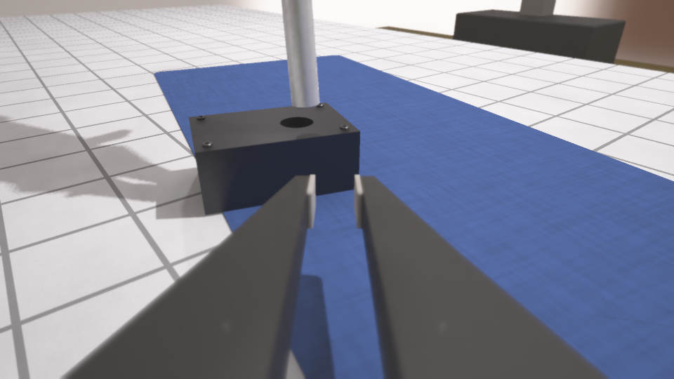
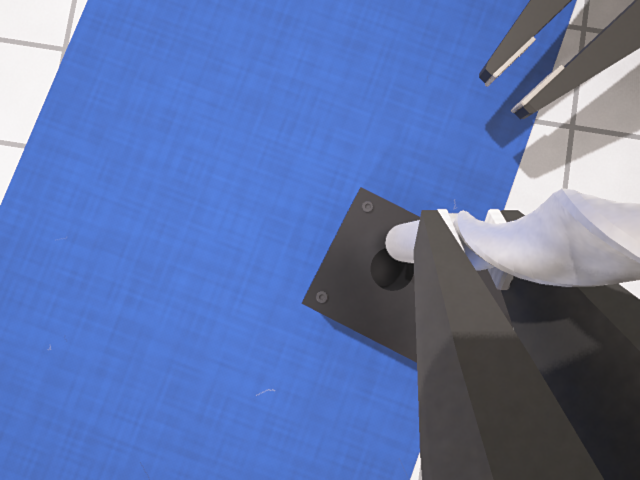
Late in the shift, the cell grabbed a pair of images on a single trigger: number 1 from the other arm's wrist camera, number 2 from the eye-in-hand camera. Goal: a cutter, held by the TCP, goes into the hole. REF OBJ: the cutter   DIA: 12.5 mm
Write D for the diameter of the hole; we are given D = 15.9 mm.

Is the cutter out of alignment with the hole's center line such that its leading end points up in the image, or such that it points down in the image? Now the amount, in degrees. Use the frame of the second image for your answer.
Up, 3 degrees

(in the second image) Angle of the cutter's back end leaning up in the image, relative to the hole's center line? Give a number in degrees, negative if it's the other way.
-3

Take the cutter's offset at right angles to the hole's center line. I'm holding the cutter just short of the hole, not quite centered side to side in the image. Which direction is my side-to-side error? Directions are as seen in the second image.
Rightward.

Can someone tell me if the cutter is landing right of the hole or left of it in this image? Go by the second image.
It's landing right of it.

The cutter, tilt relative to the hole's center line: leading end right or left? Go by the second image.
Left

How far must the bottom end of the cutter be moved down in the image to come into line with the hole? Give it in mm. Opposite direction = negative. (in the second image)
9

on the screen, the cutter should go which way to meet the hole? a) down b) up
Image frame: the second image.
a
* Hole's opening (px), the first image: (296, 122)
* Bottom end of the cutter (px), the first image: (305, 106)
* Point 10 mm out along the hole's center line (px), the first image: (295, 101)
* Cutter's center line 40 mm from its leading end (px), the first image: (297, 9)
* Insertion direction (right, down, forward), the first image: [0.00, 0.88, 0.47]
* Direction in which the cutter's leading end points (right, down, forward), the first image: [0.05, 0.89, 0.46]
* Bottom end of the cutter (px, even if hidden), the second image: (403, 242)
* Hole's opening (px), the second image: (392, 268)
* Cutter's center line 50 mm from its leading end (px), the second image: (461, 240)
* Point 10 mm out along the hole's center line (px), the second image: (398, 269)
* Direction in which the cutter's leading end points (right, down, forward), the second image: [-0.04, 0.01, 1.00]
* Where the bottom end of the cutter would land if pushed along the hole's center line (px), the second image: (397, 244)
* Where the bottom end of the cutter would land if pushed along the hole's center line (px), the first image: (306, 127)

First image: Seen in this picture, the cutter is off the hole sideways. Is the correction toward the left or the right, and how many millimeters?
Toward the left, 5 mm

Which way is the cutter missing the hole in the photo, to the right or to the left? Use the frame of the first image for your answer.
It's missing it to the right.

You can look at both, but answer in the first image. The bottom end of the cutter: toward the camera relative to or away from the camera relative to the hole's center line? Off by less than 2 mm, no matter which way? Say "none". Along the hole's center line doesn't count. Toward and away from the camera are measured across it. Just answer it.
Toward

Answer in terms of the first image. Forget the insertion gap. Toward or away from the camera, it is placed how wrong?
Too much toward the camera
